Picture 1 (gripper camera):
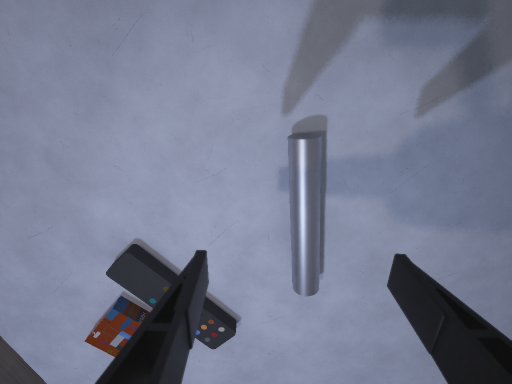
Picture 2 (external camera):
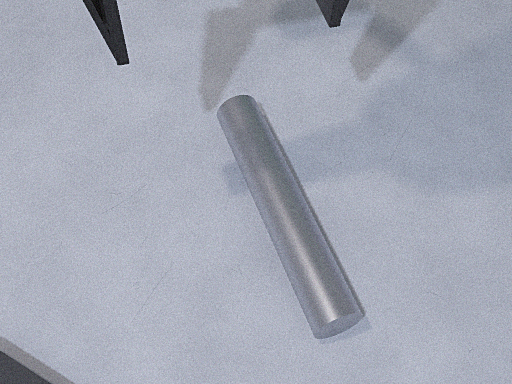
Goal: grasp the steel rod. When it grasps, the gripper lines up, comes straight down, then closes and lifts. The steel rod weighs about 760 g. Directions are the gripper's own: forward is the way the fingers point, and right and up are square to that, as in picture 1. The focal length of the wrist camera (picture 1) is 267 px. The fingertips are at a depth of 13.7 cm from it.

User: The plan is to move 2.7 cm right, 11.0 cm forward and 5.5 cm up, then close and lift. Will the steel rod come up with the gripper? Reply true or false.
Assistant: false

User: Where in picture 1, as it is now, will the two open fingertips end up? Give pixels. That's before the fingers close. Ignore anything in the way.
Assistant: (261, 126) and (375, 128)

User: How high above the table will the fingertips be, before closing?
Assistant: 1.7 cm
